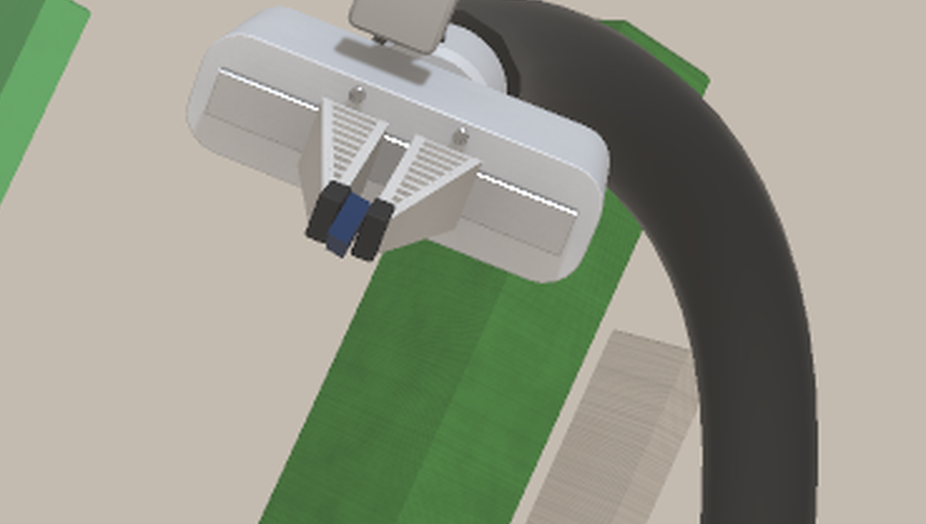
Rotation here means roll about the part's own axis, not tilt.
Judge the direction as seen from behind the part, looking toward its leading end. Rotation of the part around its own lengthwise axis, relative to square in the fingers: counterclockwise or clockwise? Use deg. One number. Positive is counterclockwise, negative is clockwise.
8.0
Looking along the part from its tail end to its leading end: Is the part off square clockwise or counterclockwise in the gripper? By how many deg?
8.0 deg counterclockwise
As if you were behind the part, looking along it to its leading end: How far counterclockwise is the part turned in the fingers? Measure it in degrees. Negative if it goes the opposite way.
8.0
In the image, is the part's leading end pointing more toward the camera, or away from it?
Toward
